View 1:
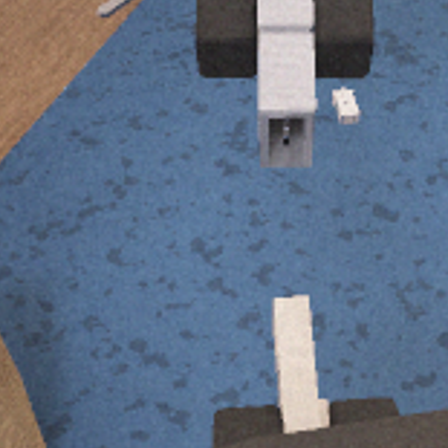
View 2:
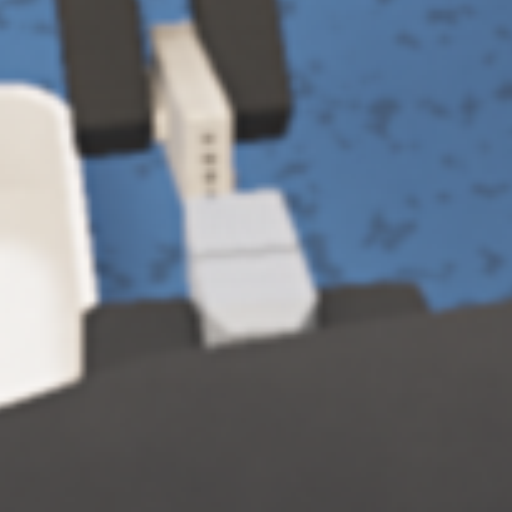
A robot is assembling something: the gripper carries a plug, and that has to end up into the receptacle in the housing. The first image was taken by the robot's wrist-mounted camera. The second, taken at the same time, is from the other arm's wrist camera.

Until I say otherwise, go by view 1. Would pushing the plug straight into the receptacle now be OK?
No. Swing the plug's back end 4° left and 2° farther from the camera, pivoting on its tip. Then push it straight in.
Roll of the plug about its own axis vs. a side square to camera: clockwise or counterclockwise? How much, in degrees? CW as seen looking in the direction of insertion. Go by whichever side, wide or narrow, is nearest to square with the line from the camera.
3° clockwise
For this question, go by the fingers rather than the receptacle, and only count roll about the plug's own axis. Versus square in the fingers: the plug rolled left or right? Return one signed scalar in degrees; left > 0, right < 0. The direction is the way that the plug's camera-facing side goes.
0
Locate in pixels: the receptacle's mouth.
(286, 141)
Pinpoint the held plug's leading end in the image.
(290, 314)
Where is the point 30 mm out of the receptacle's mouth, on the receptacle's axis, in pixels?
(290, 339)
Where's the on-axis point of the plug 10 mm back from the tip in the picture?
(296, 383)
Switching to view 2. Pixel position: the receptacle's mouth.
(235, 272)
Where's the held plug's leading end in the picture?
(209, 168)
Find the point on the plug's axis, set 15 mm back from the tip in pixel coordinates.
(189, 117)
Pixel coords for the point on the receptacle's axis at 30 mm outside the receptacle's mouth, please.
(207, 158)
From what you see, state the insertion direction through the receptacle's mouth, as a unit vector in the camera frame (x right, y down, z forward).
[0.06, 0.44, -0.89]
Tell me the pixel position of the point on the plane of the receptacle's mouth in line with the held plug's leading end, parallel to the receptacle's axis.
(234, 270)
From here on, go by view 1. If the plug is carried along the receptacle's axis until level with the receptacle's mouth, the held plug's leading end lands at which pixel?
(286, 141)
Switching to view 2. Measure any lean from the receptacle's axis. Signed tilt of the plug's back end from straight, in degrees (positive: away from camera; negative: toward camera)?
-3°
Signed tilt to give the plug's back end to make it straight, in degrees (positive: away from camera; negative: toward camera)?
+3°
